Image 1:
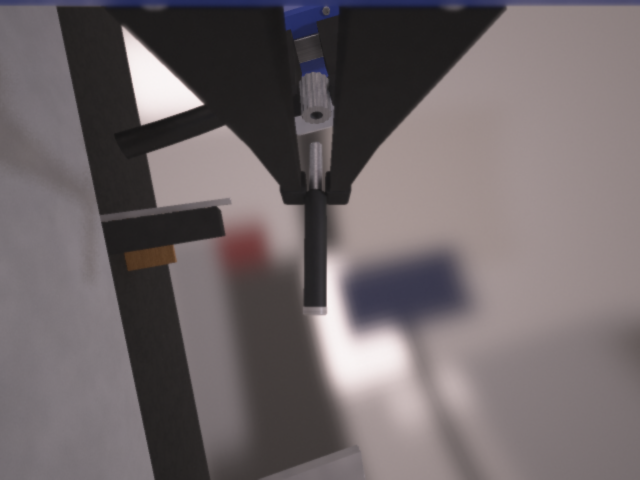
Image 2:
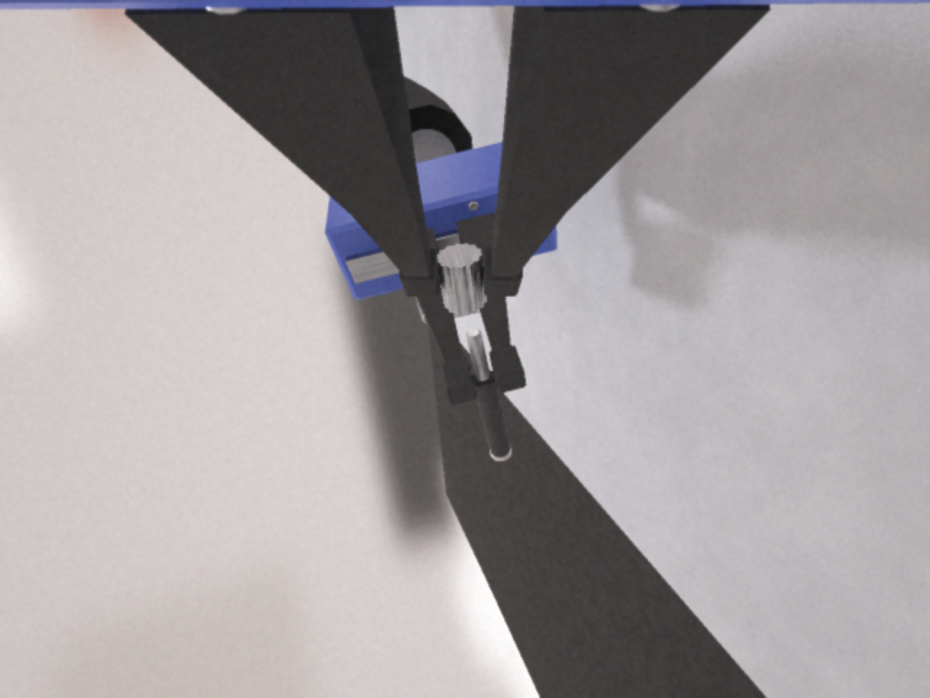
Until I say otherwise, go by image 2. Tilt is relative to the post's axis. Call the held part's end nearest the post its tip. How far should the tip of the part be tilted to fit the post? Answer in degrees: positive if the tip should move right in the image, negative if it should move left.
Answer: +4°
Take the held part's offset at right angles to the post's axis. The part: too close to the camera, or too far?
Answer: Too close
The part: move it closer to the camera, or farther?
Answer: Farther
